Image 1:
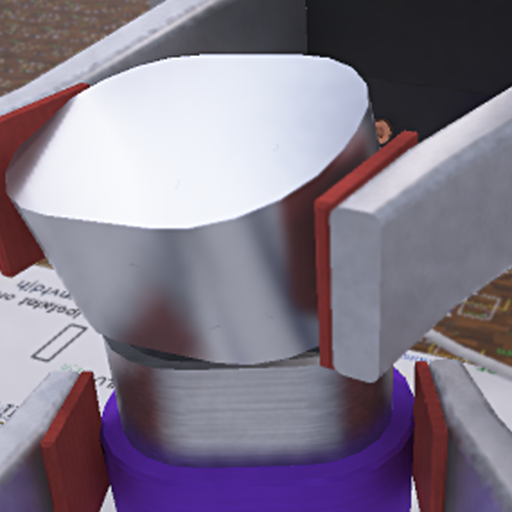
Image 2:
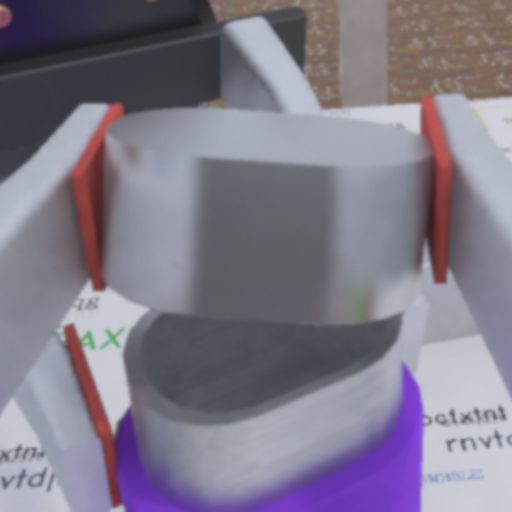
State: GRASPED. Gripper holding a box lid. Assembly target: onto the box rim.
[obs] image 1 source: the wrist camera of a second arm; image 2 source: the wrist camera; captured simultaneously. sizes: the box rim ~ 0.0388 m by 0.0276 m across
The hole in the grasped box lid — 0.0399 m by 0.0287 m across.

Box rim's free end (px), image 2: (265, 328)
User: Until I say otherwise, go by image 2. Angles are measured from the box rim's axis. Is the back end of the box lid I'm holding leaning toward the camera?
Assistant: No.
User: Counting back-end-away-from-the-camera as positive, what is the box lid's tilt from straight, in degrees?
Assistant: 15 degrees
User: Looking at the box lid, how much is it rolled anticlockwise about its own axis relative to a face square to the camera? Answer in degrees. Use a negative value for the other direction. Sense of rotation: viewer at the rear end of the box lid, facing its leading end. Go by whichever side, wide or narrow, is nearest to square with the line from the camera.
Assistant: -3
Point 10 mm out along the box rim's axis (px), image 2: (260, 269)
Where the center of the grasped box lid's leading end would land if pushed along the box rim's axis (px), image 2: (267, 316)
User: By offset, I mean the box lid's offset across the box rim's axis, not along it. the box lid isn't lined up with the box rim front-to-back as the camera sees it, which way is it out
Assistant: back, away from the camera
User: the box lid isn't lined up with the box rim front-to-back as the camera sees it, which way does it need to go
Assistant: forward, toward the camera
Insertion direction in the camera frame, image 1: [0.04, 0.81, 0.59]
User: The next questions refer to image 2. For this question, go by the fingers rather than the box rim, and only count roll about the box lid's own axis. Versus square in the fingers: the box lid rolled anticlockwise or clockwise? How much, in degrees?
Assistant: Anticlockwise, 1°
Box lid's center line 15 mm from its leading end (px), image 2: (270, 165)
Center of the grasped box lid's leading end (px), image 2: (264, 271)
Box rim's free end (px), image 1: (249, 310)
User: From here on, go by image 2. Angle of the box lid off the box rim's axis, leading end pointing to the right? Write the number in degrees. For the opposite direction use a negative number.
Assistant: -7
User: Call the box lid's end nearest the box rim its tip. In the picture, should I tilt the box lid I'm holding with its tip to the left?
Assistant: No
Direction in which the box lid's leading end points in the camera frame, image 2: [-0.07, 0.99, 0.16]
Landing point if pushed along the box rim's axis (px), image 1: (238, 318)
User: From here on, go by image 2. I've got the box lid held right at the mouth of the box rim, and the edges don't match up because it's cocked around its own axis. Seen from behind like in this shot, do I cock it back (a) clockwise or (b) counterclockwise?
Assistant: b
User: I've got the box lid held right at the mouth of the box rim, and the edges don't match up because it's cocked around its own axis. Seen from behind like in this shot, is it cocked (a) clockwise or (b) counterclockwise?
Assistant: a
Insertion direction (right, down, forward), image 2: [0.03, 0.91, 0.42]
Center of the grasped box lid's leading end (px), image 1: (233, 265)
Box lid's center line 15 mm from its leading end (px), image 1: (192, 164)
